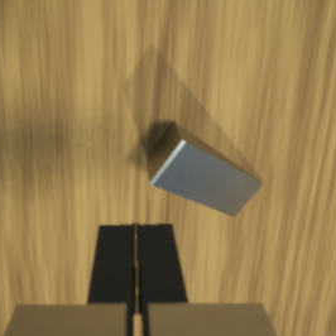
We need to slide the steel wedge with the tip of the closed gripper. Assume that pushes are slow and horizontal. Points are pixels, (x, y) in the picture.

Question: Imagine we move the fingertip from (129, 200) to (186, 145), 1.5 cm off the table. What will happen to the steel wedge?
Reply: It slides, and turns clockwise by about 45° (seen from above).
